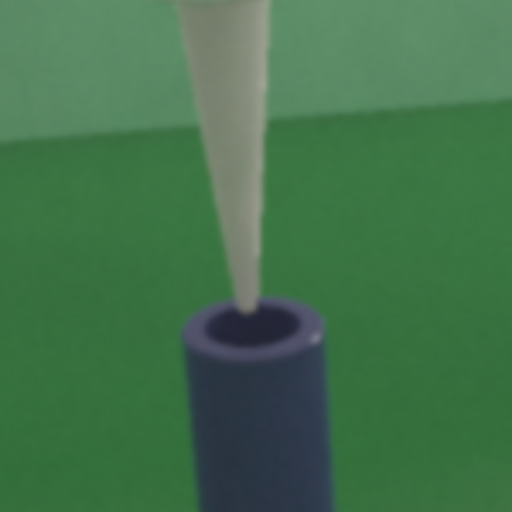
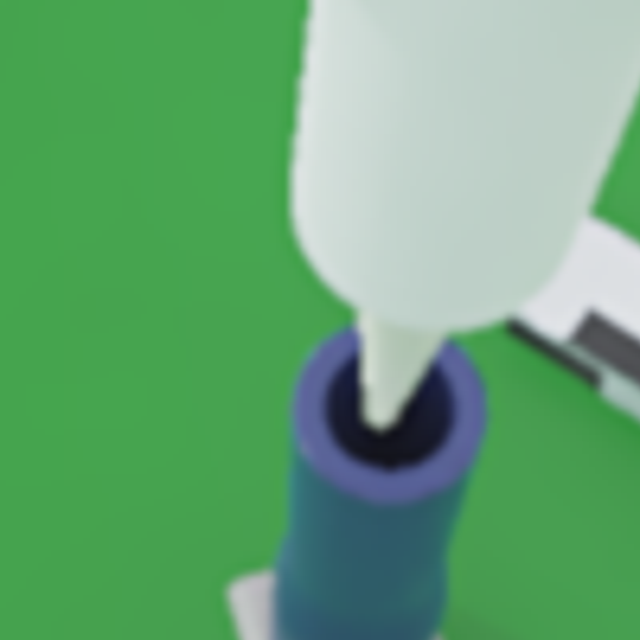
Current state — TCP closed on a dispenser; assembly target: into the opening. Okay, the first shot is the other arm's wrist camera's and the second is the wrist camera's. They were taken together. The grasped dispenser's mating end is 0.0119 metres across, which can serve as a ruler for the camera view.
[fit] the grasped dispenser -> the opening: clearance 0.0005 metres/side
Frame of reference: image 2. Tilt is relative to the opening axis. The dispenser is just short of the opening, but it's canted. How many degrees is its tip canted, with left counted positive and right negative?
+1.9°
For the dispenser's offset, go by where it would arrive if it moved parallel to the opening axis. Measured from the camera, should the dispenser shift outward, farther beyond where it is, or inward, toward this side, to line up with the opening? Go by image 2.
Outward
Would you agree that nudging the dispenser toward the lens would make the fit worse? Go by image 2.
Yes
